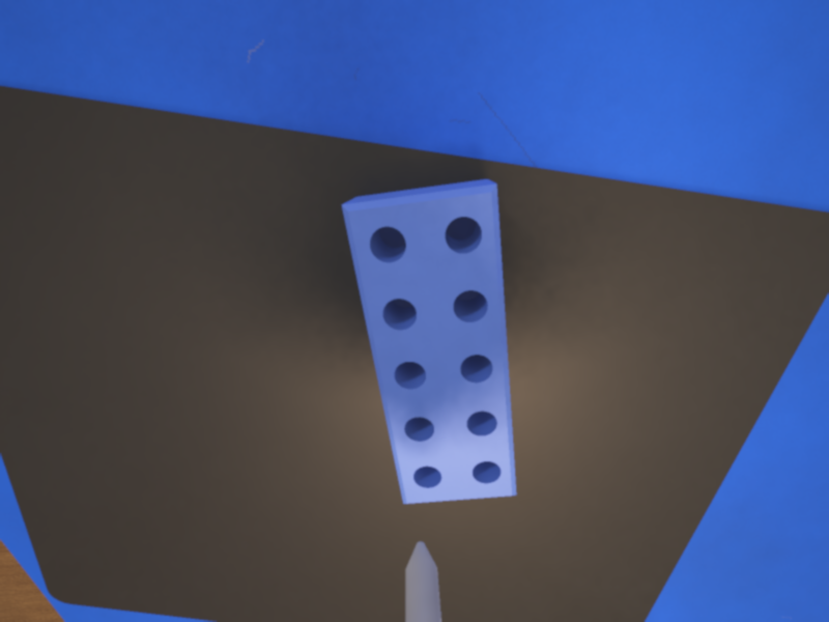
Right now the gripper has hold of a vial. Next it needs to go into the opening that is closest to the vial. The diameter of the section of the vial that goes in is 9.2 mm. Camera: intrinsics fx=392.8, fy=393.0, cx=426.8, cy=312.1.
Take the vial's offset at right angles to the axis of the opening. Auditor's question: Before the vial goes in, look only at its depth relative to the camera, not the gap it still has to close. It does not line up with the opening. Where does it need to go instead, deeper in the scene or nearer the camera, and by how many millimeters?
Deeper in the scene, 2 mm
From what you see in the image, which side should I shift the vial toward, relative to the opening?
The right
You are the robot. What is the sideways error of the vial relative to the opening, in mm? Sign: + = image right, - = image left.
-1 mm
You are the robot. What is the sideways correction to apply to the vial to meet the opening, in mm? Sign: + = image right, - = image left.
+1 mm
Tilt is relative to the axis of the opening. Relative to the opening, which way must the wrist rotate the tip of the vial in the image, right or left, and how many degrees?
Right, 5 degrees
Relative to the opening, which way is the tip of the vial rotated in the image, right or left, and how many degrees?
Left, 5 degrees
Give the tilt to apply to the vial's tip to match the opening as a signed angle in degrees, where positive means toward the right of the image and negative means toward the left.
+5°
